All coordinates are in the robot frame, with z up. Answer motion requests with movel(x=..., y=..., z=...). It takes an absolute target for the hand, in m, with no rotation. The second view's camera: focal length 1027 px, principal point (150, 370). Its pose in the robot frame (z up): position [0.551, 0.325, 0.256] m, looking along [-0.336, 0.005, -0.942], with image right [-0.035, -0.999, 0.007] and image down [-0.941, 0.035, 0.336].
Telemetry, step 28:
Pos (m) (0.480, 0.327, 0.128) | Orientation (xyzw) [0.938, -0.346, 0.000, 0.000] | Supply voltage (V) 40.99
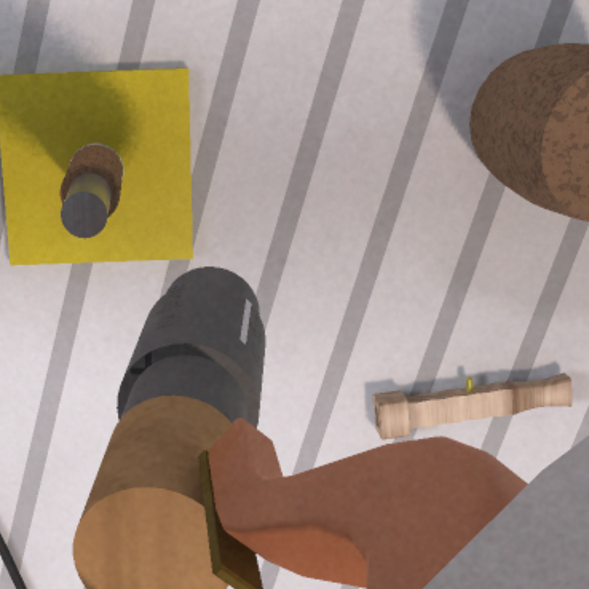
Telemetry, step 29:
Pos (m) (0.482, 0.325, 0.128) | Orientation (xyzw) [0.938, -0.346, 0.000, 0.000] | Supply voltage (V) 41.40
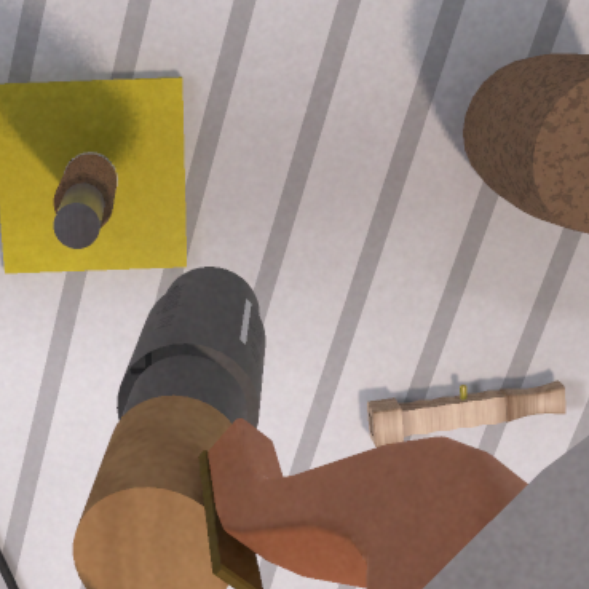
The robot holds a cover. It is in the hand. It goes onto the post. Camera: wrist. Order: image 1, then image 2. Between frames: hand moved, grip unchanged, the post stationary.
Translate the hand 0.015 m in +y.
movel(x=0.482, y=0.340, z=0.128)

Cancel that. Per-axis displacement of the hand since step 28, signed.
(0.002, -0.002, 0.000)
